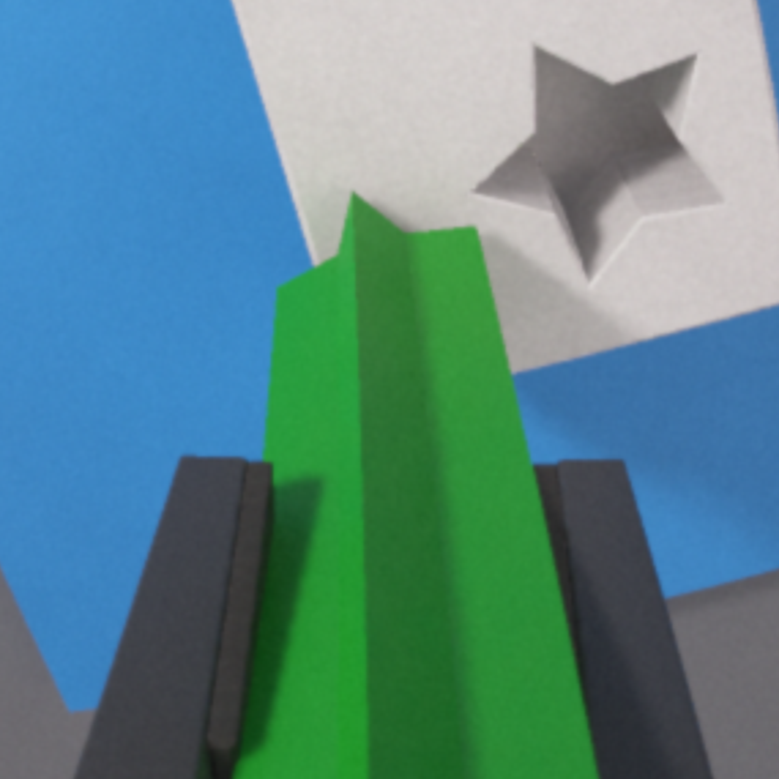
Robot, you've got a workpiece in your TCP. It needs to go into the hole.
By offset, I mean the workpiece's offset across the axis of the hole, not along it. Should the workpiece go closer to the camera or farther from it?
Closer
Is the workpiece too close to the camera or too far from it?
Too far
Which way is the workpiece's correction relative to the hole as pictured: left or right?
Right
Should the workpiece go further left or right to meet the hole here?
right
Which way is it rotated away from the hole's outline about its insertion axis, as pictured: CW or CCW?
CW
